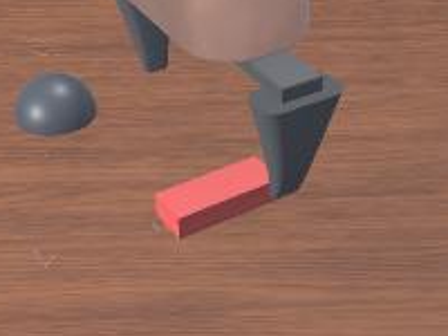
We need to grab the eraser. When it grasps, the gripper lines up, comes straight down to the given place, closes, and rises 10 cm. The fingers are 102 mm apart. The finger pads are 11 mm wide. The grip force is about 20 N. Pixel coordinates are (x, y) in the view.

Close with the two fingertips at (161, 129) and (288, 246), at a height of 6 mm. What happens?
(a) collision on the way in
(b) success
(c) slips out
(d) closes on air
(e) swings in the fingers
b
